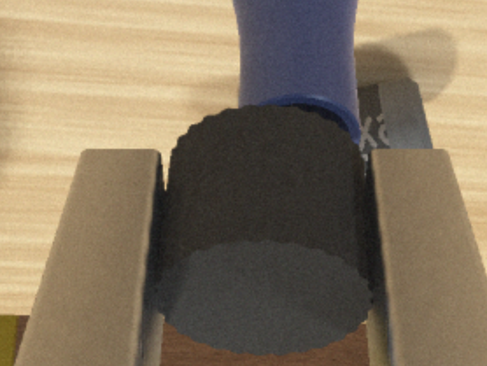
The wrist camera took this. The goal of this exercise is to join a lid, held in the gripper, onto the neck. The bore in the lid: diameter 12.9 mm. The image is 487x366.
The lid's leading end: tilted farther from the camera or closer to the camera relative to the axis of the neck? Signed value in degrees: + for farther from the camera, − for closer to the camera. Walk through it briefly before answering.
If it were straight, the lid would be seen about 51° from end-on
It's seen about 52° from end-on
Its rear end leans 52 - 51 = 1° farther from the camera, so its leading end points closer to the camera
So: -1

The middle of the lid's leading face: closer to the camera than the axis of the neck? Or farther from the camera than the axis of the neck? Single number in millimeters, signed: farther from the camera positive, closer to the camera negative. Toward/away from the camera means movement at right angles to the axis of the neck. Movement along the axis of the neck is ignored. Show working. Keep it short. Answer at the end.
Leading end at (266, 168), neck at (298, 138)
Gap along the axis ≈ 4.0 mm
Pushed straight on, it lands at (266, 133)
Its miss has a component of 4.3 px closer to the camera
Scale that way ≈ 7.35 px/mm
Offset = 4.3 / 7.35 = 0.6 mm
So: -0.6

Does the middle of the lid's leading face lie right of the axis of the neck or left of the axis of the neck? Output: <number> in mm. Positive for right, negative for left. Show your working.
Leading end at (266, 168), neck at (298, 138)
Gap along the axis ≈ 4.0 mm
Pushed straight on, it lands at (266, 133)
Its miss has a component of 32.0 px left
Scale that way ≈ 11.1 px/mm
Offset = 32.0 / 11.1 = 2.9 mm
So: -2.9
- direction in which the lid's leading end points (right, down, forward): [0.02, -0.69, 0.73]
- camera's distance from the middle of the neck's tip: 8.7 cm
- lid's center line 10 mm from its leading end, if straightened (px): (265, 267)
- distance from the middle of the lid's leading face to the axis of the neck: 2.9 mm
